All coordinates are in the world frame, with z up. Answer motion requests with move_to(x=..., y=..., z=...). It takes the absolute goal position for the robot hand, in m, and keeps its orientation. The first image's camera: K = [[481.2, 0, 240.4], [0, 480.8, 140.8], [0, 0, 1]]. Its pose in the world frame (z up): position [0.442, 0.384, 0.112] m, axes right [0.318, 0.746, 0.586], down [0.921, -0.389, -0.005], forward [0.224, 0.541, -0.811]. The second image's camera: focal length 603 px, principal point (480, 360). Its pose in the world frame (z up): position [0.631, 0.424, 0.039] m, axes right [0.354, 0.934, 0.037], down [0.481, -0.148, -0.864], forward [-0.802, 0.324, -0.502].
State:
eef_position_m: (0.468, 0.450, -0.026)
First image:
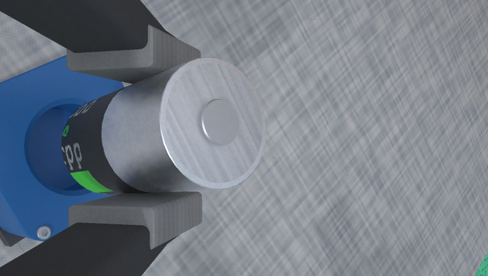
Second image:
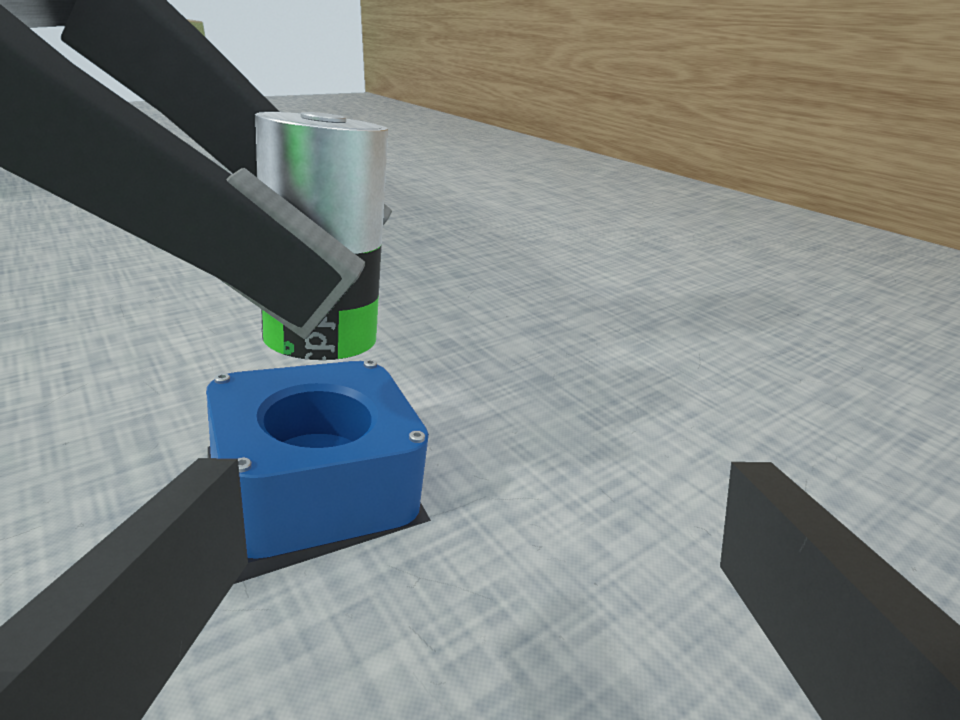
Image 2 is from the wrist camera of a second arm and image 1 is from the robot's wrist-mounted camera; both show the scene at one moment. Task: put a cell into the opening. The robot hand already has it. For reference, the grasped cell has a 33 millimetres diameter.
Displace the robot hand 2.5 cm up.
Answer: move_to(x=0.468, y=0.450, z=-0.001)
